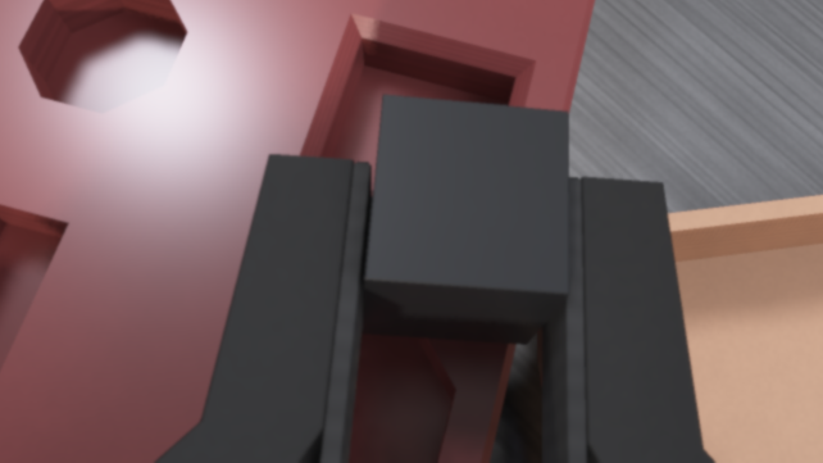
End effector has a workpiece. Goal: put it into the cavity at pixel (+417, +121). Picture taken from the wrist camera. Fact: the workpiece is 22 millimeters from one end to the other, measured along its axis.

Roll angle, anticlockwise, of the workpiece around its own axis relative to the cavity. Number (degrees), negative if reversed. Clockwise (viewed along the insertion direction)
12

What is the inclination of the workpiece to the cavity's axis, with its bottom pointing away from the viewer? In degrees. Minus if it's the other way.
-1

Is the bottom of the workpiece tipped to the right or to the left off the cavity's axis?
left

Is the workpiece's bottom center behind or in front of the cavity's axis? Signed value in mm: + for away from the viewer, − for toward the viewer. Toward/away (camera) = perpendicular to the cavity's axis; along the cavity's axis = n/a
-17.7
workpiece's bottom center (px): (449, 259)
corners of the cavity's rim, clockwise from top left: (361, 29), (517, 70), (478, 220), (309, 175)
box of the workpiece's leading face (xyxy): [362, 179, 529, 345]
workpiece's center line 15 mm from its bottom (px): (464, 215)
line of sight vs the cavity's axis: 24 deg
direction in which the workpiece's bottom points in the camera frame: [-0.12, 0.43, 0.89]
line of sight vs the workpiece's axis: 17 deg
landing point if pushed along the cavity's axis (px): (448, 264)
